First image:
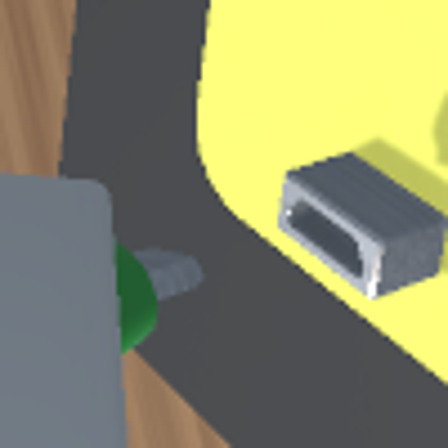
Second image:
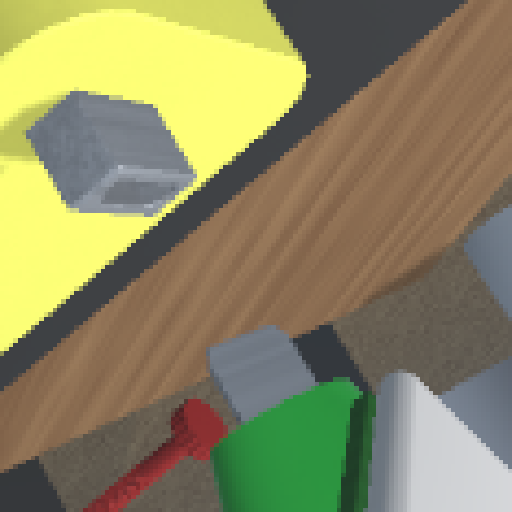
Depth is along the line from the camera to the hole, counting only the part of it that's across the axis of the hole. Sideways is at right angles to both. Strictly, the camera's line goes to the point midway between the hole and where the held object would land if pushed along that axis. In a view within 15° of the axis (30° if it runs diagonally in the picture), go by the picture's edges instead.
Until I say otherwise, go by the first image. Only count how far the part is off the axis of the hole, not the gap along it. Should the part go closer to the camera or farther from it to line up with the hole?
Closer

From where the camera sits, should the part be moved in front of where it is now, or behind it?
in front

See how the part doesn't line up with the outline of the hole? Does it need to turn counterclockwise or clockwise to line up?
clockwise

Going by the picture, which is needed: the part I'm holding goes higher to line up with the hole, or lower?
lower

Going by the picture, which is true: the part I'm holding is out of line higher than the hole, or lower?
higher

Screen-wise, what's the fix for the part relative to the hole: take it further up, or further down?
Take it further down on the screen.
